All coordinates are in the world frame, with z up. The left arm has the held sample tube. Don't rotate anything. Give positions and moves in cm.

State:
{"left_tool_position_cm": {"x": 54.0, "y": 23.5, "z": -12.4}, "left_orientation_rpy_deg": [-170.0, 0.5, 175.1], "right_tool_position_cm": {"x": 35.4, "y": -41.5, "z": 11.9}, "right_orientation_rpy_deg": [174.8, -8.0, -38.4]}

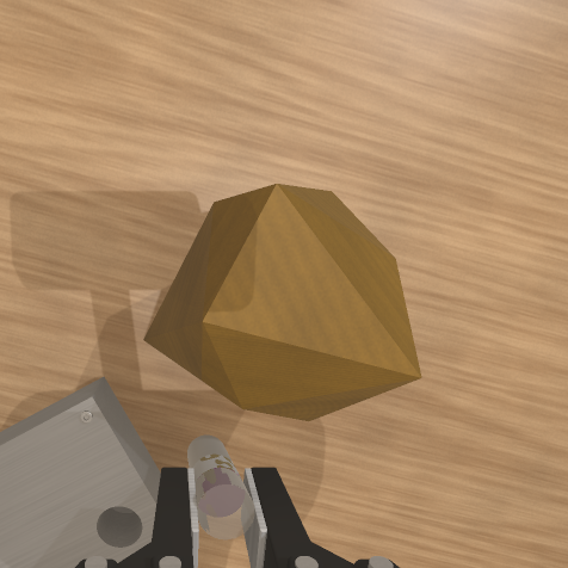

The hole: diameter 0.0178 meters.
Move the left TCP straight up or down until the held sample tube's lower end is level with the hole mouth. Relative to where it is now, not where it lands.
{"x": 0.0, "y": 0.0, "z": -0.2}
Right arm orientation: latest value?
[174.8, -8.0, -38.4]
